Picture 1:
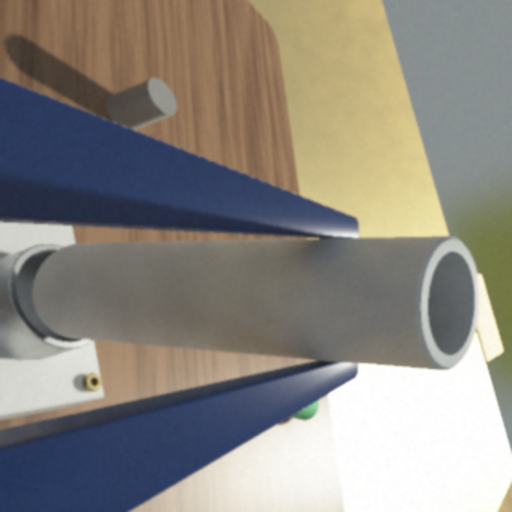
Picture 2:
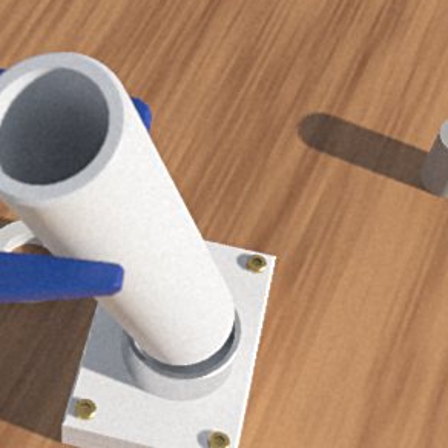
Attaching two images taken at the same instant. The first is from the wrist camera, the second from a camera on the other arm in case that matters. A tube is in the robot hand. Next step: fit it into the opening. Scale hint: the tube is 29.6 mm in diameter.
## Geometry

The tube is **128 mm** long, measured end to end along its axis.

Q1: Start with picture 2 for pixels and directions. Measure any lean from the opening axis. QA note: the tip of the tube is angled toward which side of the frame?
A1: Right
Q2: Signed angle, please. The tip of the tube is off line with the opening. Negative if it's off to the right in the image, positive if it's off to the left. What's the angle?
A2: -13°
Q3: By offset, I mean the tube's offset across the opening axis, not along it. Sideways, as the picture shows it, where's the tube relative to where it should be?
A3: Too far left
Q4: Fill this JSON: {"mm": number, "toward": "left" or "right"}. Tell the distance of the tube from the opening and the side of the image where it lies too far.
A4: {"mm": 1.0, "toward": "left"}
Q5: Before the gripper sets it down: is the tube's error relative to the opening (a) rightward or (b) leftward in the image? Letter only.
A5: b
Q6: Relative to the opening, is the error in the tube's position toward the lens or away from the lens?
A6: Toward the lens
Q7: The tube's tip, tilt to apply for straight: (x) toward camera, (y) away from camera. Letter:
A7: x
